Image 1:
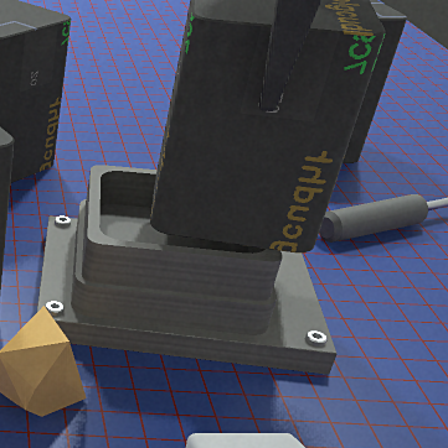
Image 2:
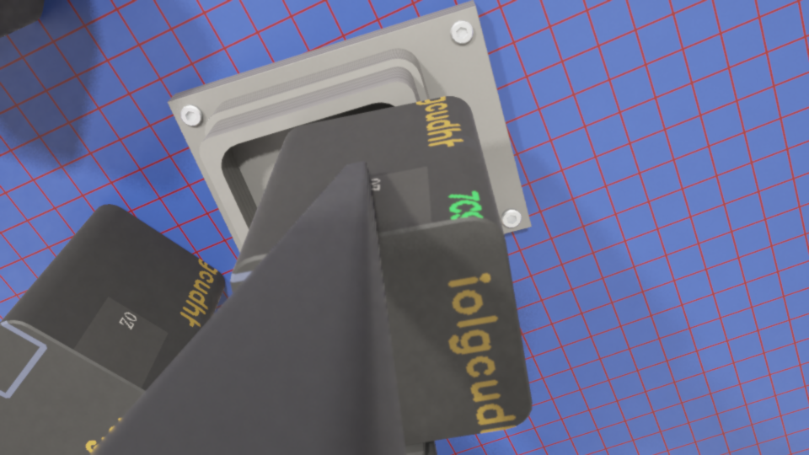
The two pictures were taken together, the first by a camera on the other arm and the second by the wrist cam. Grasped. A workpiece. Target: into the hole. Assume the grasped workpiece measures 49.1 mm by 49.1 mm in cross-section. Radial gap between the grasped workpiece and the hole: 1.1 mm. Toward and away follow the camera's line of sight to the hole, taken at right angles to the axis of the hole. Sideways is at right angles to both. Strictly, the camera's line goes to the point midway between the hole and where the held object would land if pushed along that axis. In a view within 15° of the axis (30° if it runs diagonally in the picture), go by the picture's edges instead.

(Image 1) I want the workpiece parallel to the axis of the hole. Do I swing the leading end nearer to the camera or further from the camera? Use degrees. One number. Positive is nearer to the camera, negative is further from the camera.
0
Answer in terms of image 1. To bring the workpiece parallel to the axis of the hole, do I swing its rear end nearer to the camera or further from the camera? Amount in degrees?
0 deg
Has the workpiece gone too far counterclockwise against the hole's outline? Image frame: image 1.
No
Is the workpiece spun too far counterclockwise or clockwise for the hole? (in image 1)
Clockwise
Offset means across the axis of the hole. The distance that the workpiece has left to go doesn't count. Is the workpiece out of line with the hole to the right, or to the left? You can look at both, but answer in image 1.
right
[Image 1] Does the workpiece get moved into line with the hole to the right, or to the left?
left
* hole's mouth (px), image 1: (178, 208)
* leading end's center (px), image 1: (229, 208)
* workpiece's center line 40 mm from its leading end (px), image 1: (260, 89)
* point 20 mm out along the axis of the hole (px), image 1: (190, 152)
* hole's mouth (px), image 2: (337, 209)
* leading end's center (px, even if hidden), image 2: (393, 196)
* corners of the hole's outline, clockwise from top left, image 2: (212, 151), (399, 95), (452, 262), (284, 306)
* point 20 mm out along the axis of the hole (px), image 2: (330, 245)
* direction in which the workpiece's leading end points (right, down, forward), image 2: [0.00, -0.48, 0.88]
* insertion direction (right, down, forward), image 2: [0.00, -0.47, 0.88]
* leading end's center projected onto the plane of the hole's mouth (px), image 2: (393, 193)
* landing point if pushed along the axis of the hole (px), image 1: (228, 213)
